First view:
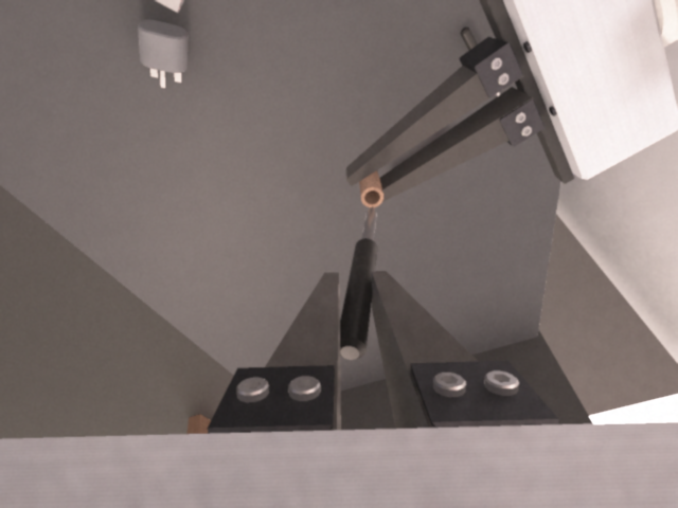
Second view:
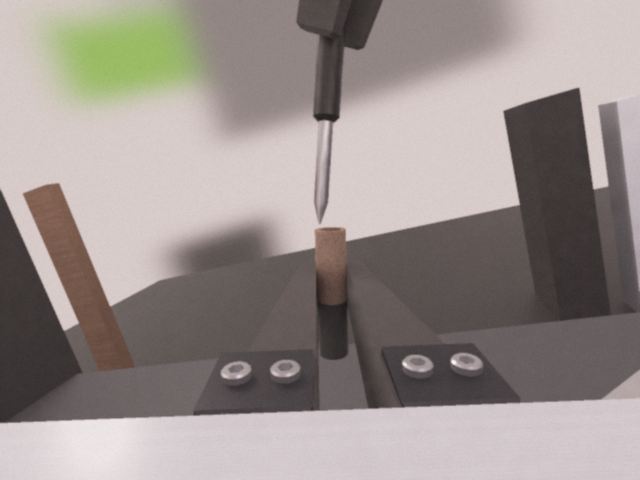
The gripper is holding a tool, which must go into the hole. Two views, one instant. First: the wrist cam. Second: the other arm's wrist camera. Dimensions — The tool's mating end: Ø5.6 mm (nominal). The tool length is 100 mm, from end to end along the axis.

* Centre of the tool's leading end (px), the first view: x=372, y=206
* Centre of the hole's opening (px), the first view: x=372, y=197
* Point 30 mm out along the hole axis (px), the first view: x=377, y=227
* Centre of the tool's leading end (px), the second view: x=319, y=224
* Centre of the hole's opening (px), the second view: x=330, y=229
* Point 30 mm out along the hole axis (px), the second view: x=327, y=146
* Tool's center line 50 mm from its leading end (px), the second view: x=328, y=88
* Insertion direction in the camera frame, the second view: [0.03, 0.98, 0.20]
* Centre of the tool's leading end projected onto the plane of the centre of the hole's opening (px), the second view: x=319, y=228
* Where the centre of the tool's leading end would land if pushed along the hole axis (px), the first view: x=372, y=205
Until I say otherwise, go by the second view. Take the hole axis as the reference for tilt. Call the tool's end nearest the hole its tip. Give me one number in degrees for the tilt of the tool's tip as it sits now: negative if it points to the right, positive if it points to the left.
+5°
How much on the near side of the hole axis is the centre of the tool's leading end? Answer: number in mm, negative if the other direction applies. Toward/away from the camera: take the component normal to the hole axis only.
-2.3
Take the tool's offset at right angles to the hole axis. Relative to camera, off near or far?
Far
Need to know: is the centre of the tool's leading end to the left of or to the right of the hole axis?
Left
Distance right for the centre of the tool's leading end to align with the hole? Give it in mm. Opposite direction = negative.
3.9
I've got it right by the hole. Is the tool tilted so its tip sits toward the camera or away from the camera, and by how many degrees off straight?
Tip toward the camera, 7°
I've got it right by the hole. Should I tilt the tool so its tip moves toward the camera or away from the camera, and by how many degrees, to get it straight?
Tip away from the camera, 7°
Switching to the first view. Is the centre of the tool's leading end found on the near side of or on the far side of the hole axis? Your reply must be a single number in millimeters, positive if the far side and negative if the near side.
4.5
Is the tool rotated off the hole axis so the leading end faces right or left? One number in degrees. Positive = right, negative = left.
9
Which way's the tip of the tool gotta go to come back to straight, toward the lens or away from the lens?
Toward
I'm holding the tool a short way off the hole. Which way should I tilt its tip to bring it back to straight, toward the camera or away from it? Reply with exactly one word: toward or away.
toward
